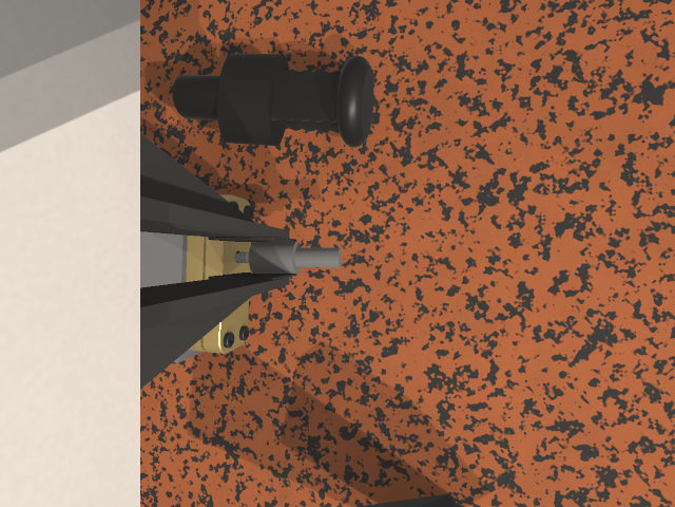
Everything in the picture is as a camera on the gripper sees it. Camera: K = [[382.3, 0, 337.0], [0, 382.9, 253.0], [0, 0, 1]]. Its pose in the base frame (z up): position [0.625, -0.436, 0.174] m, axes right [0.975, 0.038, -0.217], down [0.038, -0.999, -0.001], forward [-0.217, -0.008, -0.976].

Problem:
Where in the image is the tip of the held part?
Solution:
[235, 257]

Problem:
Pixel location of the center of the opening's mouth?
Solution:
[237, 256]

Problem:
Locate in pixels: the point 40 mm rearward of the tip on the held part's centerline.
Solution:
[337, 257]

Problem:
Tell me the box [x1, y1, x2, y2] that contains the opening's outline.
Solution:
[235, 250, 240, 262]

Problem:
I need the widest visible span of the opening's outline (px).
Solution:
12 px

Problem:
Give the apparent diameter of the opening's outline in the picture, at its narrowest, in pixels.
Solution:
6 px

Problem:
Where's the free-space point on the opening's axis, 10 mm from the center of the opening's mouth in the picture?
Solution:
[260, 257]

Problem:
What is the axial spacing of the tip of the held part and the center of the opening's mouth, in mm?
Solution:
3.2 mm

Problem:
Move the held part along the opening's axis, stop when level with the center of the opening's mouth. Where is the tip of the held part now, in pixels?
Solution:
[227, 257]

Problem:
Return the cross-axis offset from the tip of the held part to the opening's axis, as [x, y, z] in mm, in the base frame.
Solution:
[0.0, 0.0, -8.6]

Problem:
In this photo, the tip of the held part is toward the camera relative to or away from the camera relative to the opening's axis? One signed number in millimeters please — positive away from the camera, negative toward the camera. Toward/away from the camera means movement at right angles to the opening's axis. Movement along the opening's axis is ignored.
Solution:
-8.6

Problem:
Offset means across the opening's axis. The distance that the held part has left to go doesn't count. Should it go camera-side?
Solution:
No.

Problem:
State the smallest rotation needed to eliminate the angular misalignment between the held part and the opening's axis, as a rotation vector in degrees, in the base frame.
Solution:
[0, -2, -2]

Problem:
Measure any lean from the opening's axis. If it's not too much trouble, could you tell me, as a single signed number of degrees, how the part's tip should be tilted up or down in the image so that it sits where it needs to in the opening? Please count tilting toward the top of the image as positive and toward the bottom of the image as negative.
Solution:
+2.2°

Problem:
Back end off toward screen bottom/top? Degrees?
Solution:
Toward screen top, 2.2°

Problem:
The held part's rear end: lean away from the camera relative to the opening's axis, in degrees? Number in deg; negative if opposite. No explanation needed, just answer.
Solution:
1.7

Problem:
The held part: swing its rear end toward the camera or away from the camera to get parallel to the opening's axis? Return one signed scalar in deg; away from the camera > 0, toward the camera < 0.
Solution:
-1.7

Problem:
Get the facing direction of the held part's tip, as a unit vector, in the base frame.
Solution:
[-1.00, -0.04, 0.03]
